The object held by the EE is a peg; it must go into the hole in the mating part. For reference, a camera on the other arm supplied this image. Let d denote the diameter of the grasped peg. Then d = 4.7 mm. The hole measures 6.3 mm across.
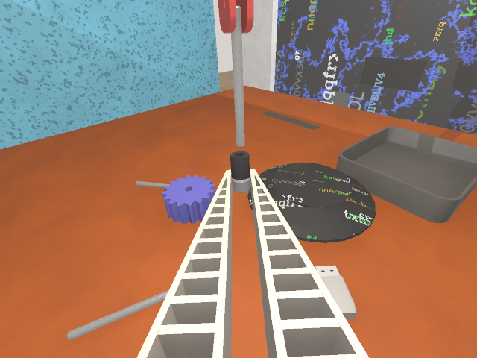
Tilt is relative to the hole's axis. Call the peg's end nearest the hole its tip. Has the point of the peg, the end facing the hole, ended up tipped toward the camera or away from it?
Away from it
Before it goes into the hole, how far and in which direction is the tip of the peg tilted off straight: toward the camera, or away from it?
11° away from the camera
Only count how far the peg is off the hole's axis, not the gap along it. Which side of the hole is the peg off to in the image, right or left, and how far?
Right, 1.0 mm
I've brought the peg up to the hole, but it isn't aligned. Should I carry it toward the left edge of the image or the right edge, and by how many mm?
The left edge, 1.0 mm
